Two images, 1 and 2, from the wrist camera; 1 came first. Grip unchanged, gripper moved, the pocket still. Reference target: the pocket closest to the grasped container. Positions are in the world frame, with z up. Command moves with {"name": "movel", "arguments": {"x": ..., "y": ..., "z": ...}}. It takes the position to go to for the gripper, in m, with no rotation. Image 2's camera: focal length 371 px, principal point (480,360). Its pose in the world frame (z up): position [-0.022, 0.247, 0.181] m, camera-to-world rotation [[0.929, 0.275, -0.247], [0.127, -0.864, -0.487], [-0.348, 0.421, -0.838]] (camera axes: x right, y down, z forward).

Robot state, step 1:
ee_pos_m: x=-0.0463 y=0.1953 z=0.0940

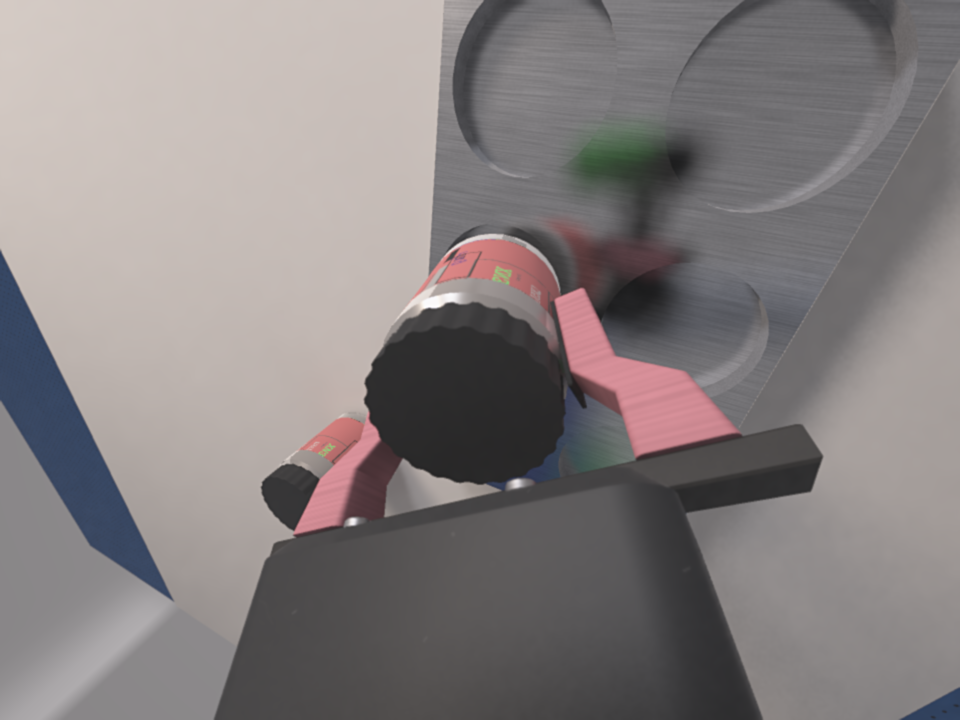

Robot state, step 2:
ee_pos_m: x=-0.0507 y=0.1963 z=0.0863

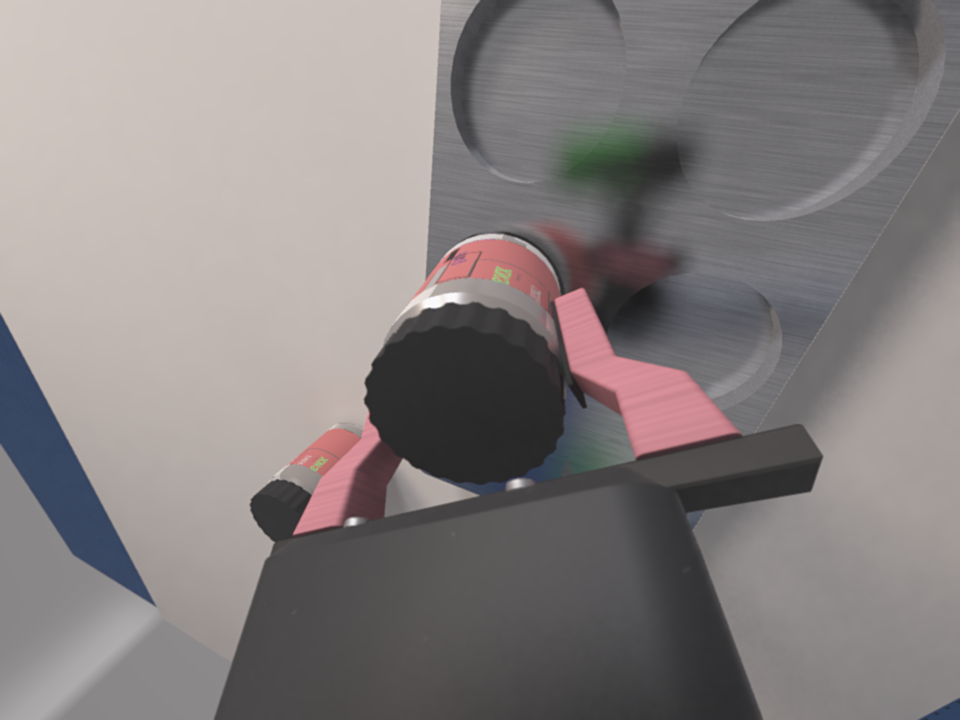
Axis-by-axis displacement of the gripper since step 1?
x=-0.0044 y=0.0010 z=-0.0077
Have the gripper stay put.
{"name": "movel", "arguments": {"x": -0.0507, "y": 0.1963, "z": 0.0863}}
